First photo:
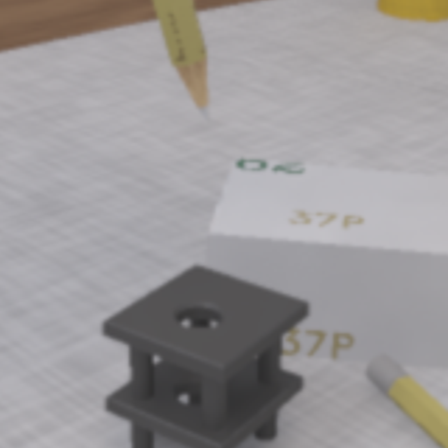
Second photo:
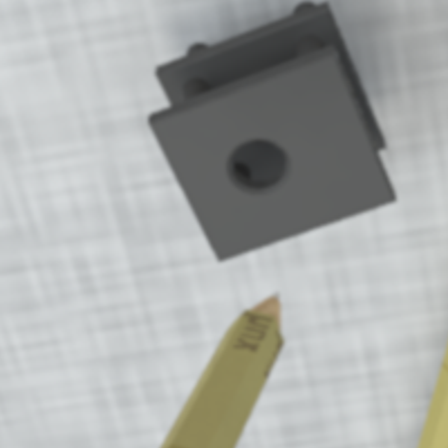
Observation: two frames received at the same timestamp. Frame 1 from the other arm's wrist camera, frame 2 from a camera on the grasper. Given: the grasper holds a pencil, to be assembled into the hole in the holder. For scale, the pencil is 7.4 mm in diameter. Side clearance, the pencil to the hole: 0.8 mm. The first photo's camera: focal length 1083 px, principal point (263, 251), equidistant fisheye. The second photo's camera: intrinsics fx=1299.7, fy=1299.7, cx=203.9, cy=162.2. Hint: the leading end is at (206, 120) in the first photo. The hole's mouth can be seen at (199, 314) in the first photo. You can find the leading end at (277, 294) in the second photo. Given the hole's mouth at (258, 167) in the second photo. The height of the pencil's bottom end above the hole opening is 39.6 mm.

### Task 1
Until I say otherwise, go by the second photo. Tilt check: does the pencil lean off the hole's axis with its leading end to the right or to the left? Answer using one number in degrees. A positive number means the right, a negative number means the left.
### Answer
13.3
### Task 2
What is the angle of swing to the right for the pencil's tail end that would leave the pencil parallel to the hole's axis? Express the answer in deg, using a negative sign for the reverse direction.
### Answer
13.3
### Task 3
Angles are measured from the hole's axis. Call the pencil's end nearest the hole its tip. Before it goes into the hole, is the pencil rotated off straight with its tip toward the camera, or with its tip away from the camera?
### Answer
It's rotated with its tip away from the camera.
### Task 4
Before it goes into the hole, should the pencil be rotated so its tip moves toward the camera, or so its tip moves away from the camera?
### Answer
It should be rotated so its tip moves toward the camera.
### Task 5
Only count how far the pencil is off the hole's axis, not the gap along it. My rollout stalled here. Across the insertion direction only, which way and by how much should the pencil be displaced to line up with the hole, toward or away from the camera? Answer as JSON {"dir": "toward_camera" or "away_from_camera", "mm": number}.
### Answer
{"dir": "away_from_camera", "mm": 2.7}
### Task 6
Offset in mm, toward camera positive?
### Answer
2.7 mm
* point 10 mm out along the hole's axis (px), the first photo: (200, 270)
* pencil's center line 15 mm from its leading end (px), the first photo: (185, 45)
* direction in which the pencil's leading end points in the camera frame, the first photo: [0.24, 0.87, 0.43]
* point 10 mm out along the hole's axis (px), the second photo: (259, 198)
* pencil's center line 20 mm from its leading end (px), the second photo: (241, 363)
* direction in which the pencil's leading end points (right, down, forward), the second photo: [0.27, -0.32, 0.91]
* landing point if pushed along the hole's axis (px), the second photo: (273, 152)
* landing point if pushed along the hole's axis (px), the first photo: (201, 306)
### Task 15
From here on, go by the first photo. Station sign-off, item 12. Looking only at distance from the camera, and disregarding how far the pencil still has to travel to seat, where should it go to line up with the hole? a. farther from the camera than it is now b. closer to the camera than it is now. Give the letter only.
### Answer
b
